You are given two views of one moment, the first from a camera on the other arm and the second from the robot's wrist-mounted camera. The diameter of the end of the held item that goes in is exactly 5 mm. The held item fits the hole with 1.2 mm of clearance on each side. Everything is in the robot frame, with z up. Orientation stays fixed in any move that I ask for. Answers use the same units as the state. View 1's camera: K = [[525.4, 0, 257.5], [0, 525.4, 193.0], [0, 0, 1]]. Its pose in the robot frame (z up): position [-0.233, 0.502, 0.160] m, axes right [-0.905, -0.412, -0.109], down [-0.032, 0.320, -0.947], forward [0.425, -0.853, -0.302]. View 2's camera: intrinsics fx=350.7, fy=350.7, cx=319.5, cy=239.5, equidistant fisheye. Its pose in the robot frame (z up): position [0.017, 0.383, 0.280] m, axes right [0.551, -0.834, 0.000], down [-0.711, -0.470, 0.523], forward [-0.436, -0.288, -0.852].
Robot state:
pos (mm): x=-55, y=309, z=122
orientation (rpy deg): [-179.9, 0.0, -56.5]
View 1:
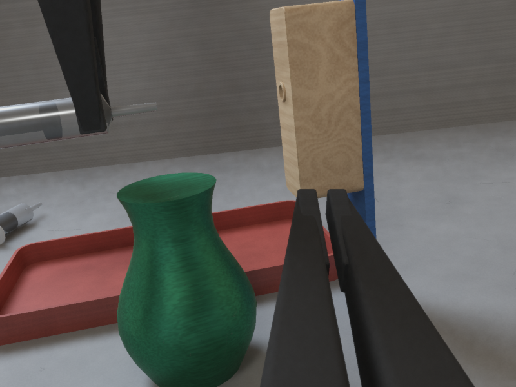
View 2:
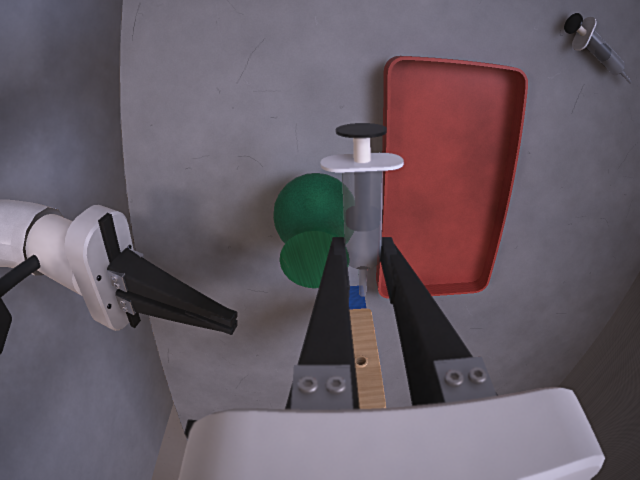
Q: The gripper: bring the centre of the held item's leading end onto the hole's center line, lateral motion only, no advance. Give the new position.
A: x=-55, y=309, z=121
